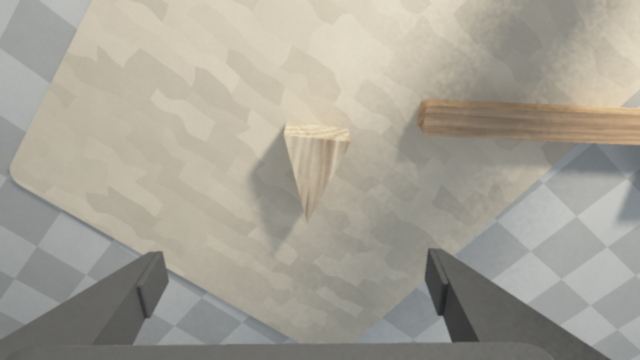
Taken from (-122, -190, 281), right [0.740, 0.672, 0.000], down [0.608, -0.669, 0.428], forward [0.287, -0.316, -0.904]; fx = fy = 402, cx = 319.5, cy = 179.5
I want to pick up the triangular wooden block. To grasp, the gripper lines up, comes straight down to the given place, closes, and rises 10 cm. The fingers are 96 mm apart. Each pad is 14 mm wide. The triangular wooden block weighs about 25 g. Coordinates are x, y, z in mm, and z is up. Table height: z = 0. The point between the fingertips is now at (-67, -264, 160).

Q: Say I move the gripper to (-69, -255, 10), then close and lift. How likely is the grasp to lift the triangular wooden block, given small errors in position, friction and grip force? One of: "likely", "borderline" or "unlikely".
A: borderline
